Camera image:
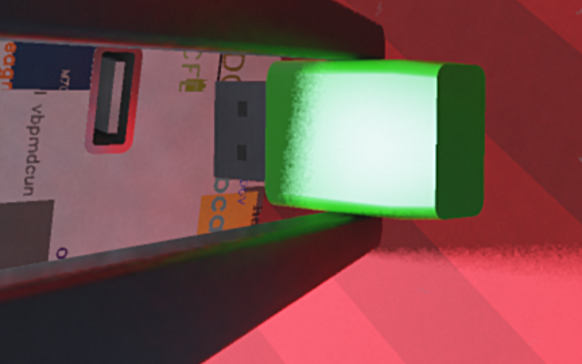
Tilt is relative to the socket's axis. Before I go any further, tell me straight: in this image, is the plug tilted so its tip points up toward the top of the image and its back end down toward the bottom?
No

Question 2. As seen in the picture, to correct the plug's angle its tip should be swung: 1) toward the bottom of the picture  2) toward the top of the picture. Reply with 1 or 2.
2

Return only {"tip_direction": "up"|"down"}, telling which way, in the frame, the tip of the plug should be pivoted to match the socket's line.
{"tip_direction": "up"}

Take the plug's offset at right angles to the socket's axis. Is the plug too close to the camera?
No.

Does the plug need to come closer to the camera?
Yes.
